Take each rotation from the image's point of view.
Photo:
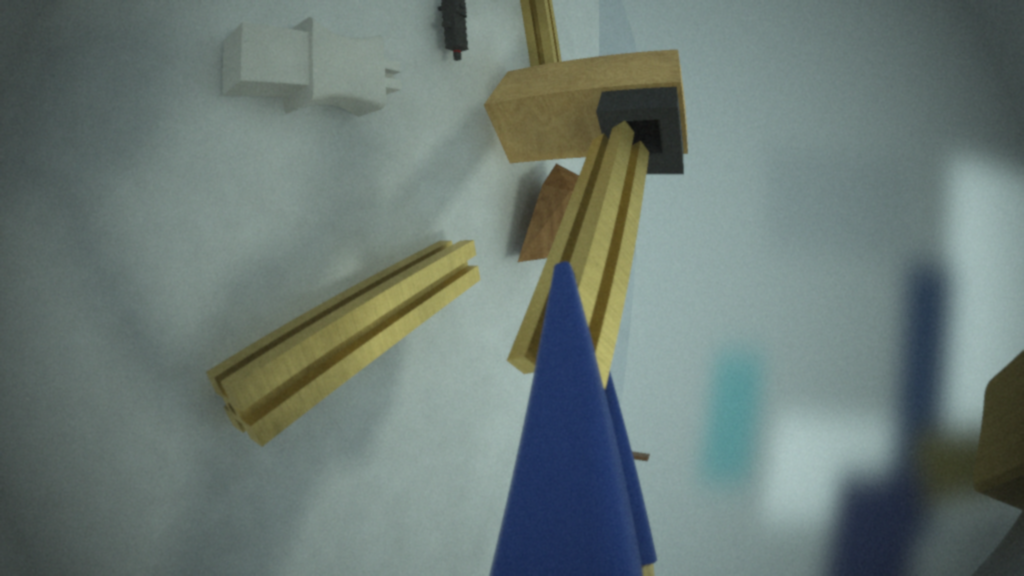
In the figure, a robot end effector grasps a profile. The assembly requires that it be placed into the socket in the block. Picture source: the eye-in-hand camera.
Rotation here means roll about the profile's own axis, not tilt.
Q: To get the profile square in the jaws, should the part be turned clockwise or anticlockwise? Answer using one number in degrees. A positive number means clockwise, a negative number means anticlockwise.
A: +25.2

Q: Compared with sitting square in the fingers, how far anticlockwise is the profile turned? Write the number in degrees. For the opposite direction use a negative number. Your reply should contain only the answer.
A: +25.2
